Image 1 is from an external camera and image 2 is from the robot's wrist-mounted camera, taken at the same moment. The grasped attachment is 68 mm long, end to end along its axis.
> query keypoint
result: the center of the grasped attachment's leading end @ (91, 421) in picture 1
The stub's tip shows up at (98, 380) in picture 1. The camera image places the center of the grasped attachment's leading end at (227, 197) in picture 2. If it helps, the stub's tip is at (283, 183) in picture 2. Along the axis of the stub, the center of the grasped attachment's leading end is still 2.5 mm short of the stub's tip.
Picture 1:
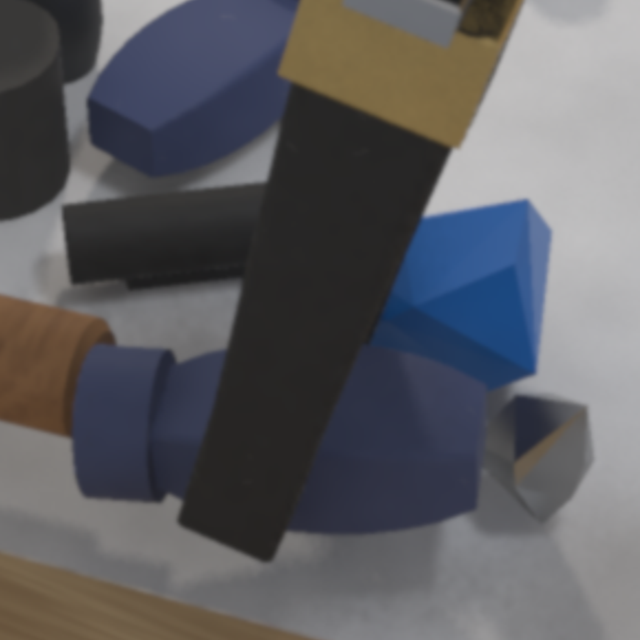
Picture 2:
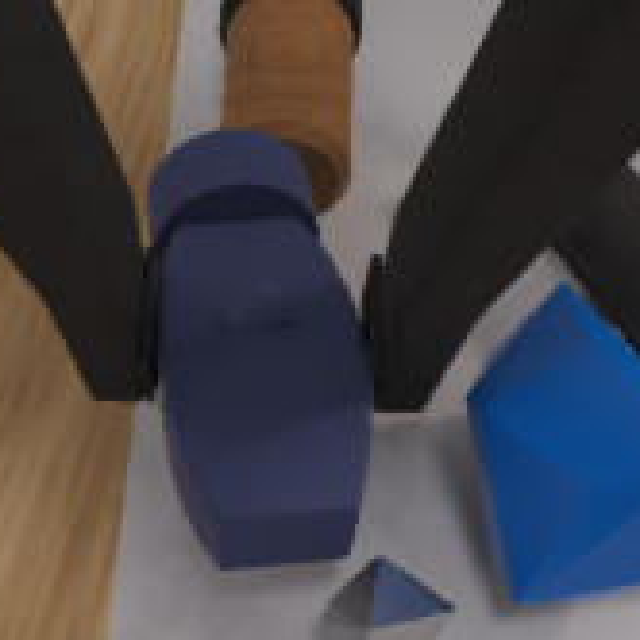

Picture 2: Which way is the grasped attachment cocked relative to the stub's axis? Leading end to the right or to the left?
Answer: left
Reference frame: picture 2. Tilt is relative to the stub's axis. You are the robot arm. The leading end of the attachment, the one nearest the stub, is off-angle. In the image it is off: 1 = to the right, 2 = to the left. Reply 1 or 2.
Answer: 2
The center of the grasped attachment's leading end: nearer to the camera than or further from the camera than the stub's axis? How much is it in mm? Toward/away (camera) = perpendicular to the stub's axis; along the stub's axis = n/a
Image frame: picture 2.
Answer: 1.2 mm further
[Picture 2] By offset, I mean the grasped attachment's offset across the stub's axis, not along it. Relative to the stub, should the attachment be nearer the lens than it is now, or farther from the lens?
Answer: Nearer
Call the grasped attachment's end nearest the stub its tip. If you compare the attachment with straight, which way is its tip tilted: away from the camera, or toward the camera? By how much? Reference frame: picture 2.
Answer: Away from the camera, 4.2 degrees
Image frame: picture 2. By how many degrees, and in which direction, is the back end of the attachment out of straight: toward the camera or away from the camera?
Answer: 4.2°, toward the camera
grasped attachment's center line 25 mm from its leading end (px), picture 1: (232, 430)
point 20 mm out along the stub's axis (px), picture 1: (203, 406)
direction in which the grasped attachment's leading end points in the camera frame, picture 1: [-0.98, -0.06, 0.19]
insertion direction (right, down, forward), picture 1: [-0.94, -0.22, 0.27]
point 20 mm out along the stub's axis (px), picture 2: (278, 277)
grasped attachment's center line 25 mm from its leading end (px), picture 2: (246, 308)
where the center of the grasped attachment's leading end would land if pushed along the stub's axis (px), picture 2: (228, 186)
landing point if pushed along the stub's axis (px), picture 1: (78, 418)
